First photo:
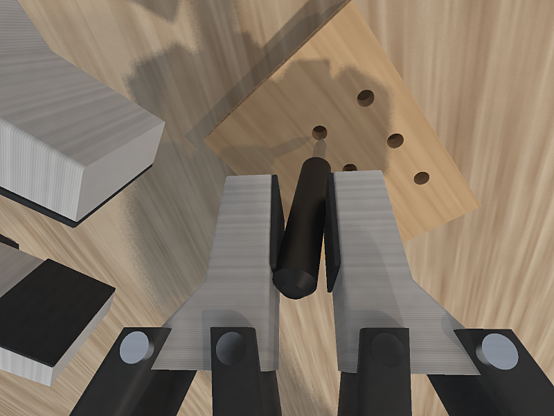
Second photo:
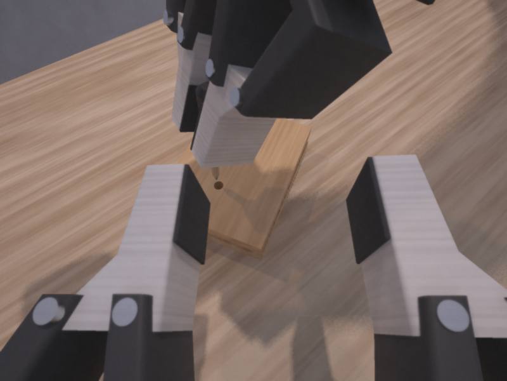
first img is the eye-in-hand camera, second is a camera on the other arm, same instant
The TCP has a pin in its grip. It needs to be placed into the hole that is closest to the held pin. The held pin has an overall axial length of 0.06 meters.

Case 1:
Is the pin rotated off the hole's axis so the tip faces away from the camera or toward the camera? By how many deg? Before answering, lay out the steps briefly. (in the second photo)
Tip at (216, 179)
50 mm back along its center line: (209, 109)
If it were straight, that would be at (195, 106)
The difference has a component of 6.1 px toward the camera
At about 1.93 px/mm, that's 6.1 / 1.93 = 3.2 mm
Its back end leans asin(3.2 / 50) = 4° that way, so its tip points away from the camera
=> away, 4°
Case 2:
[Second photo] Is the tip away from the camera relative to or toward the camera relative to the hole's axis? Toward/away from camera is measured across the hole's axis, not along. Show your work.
The second photo: tip at (216, 179), hole at (218, 185)
The first photo: tip at (322, 138), hole at (319, 133)
Let g be the gap along the axis, d the offset away from the second photo's camera, and s the offset to the right in the second photo
s ≈ -0.2 mm
In the second photo it looks 3.3 mm out along the axis: 0.54 g + 0.84 d = 3.3
In the first photo it looks 1.0 mm across the axis (right is positive): 0.98 d - 0.19 s = 1.0
Solving: g = 4.6 mm, d = 1.0 mm
=> away
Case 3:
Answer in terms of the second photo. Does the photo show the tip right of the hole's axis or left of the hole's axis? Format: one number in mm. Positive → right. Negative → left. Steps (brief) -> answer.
Tip at (216, 179), hole at (218, 185)
Gap along the axis ≈ 4.7 mm
Pushed straight in, it lands at (217, 184)
Its miss has a component of 0.5 px left
Scale that way ≈ 1.85 px/mm
Offset = 0.5 / 1.85 = 0.3 mm
=> -0.3
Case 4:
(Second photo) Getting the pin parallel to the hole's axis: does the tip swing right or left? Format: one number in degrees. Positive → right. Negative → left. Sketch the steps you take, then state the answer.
Tip at (216, 179)
50 mm back along its center line: (209, 109)
If it were straight, that would be at (195, 106)
The difference has a component of 12.8 px right
At about 2.76 px/mm, that's 12.8 / 2.76 = 4.6 mm
Its back end leans asin(4.6 / 50) = 5° that way, so its tip points left
=> 5
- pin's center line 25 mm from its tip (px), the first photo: (314, 180)
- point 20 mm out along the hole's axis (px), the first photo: (318, 158)
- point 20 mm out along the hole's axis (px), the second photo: (212, 163)
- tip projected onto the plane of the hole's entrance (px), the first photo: (322, 132)
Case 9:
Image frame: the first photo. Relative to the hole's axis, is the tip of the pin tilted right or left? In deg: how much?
right, 5°
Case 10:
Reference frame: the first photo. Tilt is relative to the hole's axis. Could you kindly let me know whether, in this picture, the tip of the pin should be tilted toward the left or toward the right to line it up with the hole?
The tip should be tilted toward the left.
